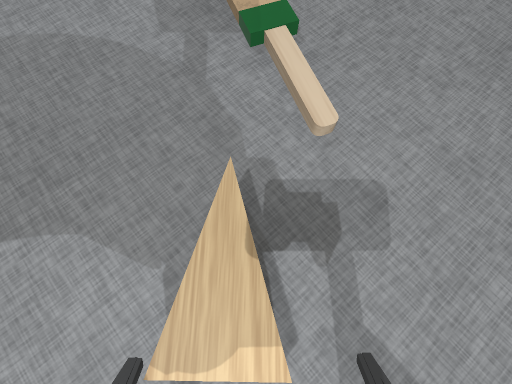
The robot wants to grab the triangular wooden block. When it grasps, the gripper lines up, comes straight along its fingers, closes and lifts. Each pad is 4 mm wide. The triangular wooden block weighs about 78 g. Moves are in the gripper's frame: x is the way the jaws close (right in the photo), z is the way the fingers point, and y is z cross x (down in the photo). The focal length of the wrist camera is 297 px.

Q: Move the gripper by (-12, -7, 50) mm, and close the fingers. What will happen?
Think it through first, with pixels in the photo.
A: Open fingertips: (150, 274) and (306, 272)
Their height above the table: 8 mm
Way in: clear.
The fingers overlap it by 47 mm from their tips.
Width at the pads: 48 mm
Once gripped, the pads press on it about 20° from head-on.
Weight: about 78 g
Center of mass: (226, 294)
The pads can hold that.
Answer: It's held firmly, and lifts cleanly.
